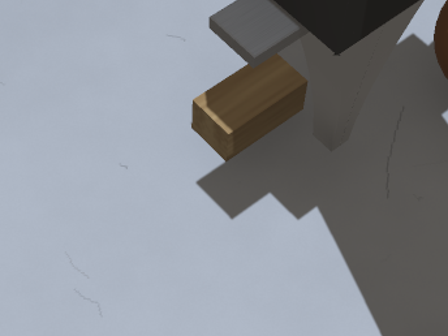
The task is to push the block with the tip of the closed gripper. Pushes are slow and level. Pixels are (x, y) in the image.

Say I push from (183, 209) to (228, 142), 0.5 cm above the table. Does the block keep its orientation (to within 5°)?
Yes
